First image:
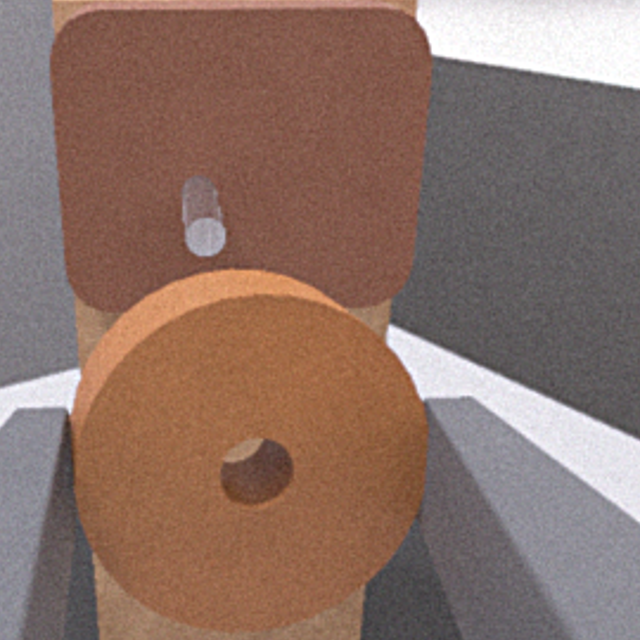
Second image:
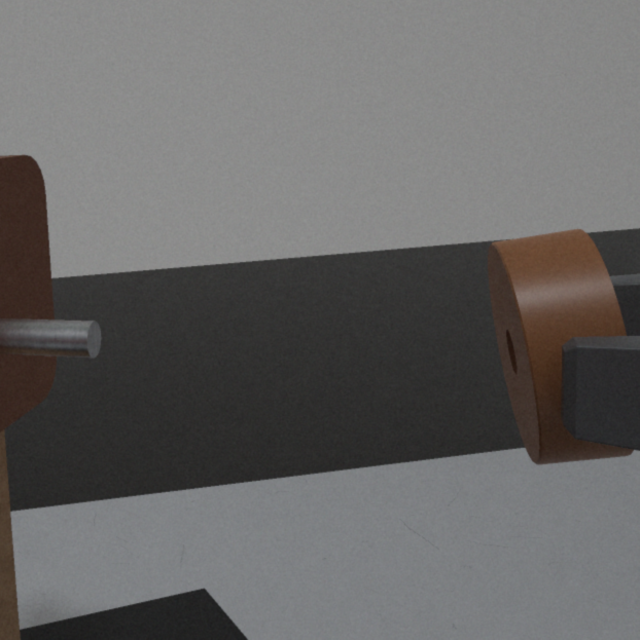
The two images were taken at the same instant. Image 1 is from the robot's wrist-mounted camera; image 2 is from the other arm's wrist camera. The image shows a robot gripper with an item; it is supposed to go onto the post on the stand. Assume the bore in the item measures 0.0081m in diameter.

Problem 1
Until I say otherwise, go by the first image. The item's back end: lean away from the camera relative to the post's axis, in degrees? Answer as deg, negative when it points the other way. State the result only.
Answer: -8
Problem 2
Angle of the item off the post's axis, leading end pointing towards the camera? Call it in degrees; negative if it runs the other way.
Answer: -8
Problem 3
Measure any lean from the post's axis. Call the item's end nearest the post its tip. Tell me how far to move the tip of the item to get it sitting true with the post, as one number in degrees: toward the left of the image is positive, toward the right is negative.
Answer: -8°
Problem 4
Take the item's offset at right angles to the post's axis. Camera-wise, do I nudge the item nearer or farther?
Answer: farther
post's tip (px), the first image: (205, 237)
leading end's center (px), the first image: (232, 430)
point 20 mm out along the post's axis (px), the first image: (211, 272)
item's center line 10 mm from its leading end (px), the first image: (249, 460)
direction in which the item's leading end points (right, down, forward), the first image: [-0.17, -0.35, 0.92]
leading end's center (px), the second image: (511, 351)
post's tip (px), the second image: (94, 339)
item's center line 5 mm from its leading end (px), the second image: (542, 347)
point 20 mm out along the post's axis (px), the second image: (187, 343)
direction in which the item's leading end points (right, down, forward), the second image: [-0.95, 0.17, 0.27]
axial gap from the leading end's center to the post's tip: 79 mm
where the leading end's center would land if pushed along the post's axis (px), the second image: (93, 336)
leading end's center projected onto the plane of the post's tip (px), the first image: (202, 233)
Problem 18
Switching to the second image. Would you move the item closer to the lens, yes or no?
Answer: No
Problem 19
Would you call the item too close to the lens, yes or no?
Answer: Yes
